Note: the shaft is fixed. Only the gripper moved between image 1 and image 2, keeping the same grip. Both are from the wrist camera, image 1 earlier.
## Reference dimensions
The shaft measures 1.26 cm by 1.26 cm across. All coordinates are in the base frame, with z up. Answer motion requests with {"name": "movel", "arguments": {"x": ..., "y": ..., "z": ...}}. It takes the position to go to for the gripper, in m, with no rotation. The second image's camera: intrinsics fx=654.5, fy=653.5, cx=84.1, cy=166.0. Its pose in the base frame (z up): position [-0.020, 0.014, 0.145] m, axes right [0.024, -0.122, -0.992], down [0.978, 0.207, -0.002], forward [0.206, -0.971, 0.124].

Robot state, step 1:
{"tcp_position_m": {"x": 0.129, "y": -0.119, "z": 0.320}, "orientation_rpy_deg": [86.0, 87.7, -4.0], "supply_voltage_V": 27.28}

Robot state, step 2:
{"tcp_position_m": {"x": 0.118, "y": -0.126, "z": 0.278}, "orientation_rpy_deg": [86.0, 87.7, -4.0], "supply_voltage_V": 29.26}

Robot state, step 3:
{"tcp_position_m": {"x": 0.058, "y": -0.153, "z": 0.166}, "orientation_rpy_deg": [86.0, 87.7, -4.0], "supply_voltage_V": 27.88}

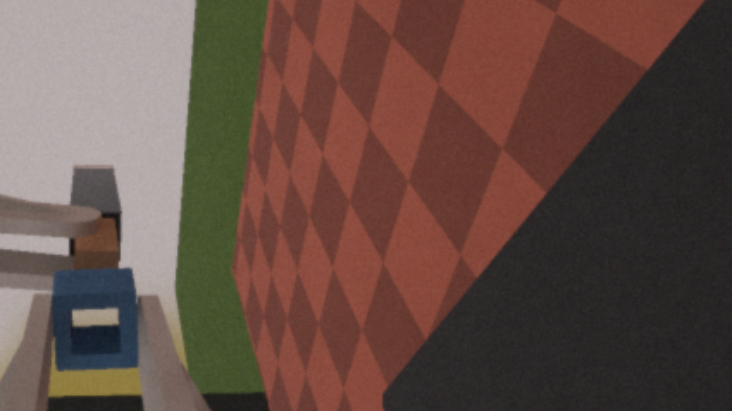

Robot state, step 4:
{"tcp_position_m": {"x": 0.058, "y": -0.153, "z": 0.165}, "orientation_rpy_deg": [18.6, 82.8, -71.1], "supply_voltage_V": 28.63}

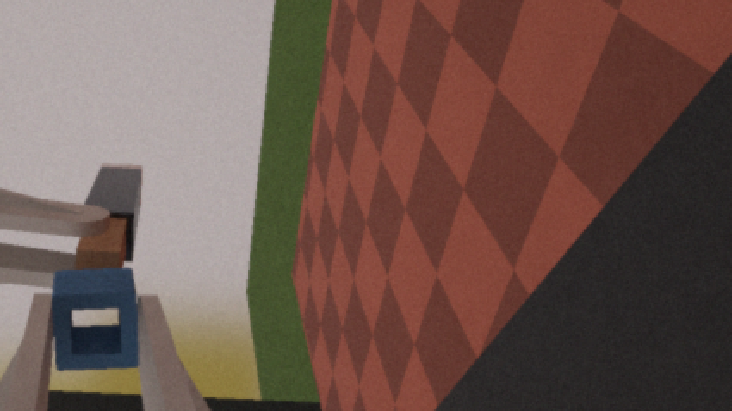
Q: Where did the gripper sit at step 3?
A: {"x": 0.058, "y": -0.153, "z": 0.166}
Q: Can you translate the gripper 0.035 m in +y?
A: {"name": "movel", "arguments": {"x": 0.058, "y": -0.118, "z": 0.165}}
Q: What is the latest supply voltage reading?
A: 28.63 V
